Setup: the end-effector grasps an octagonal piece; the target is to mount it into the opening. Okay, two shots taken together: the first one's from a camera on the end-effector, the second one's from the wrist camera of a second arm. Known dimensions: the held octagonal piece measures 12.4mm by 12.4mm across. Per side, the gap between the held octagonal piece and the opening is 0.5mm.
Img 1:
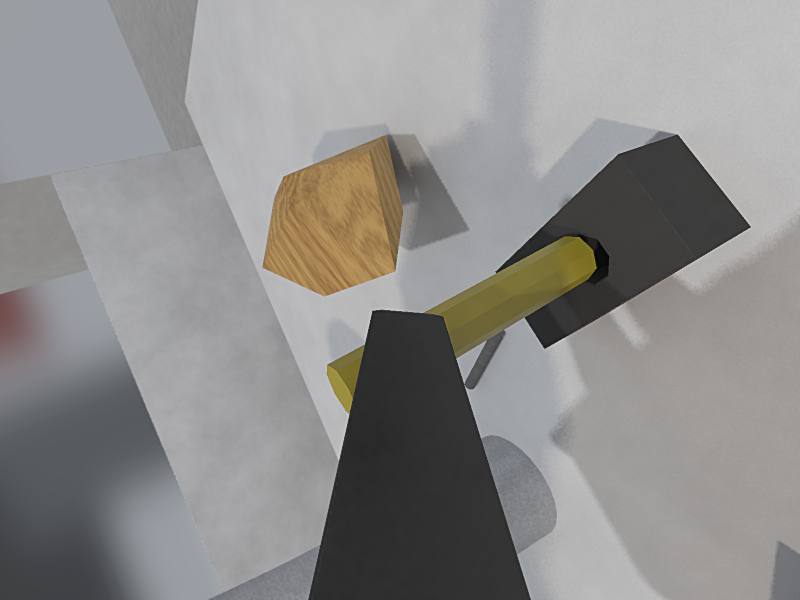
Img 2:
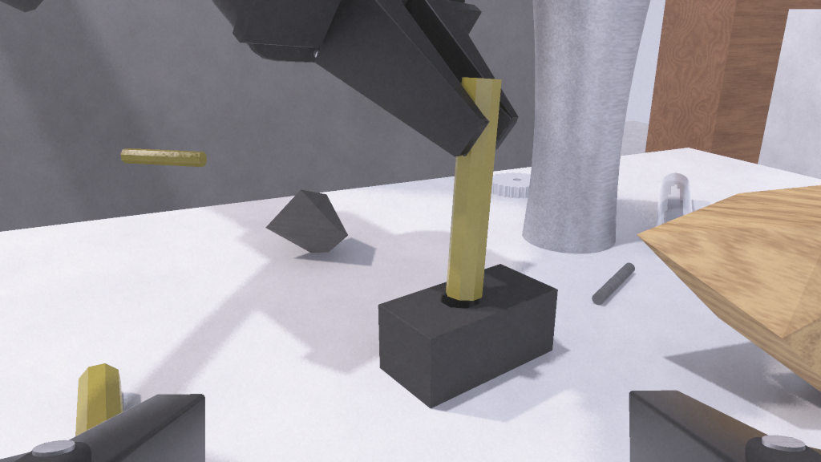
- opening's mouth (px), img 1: (586, 260)
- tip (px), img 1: (576, 257)
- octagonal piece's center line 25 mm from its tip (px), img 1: (510, 295)
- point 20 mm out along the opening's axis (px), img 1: (537, 283)
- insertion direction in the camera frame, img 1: [0.81, -0.33, 0.49]
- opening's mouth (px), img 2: (460, 299)
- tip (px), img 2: (463, 294)
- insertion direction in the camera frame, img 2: [0.00, 0.94, 0.34]
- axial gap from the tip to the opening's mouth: 2.6 mm
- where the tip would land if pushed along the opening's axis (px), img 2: (463, 300)
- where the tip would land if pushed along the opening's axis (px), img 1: (582, 254)

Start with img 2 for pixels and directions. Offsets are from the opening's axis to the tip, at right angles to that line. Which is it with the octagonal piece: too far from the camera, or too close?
Too close to the camera, 1.4 mm.

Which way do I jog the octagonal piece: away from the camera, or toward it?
away

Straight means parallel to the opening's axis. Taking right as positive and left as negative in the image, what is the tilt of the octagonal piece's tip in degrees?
-3°

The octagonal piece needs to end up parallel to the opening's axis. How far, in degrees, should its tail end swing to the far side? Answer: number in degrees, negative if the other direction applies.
-6

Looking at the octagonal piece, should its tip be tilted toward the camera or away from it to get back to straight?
away
